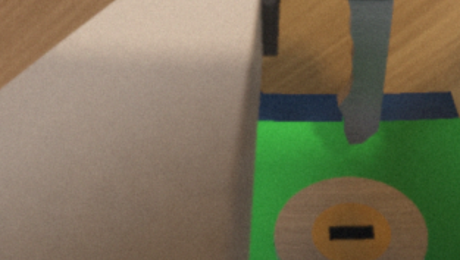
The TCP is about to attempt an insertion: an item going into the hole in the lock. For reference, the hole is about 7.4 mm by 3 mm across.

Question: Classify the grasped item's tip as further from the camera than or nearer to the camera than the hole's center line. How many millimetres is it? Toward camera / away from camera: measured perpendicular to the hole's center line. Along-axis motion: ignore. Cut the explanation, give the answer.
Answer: Further, 11.9 mm
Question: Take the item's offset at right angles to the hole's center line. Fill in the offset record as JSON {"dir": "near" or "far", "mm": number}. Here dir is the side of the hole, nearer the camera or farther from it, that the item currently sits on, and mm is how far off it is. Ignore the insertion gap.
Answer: {"dir": "far", "mm": 11.9}
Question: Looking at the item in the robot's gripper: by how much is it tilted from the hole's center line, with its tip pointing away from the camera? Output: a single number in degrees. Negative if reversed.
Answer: 0
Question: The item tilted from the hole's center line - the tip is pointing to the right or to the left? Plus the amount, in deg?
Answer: 0°
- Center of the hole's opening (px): (351, 232)
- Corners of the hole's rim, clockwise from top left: (328, 226), (373, 225), (375, 239), (329, 240)
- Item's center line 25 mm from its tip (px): (366, 12)
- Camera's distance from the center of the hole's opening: 9.6 cm
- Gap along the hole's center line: 10.5 mm
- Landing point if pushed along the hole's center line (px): (350, 179)
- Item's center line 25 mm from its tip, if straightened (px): (366, 12)
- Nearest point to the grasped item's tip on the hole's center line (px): (356, 193)
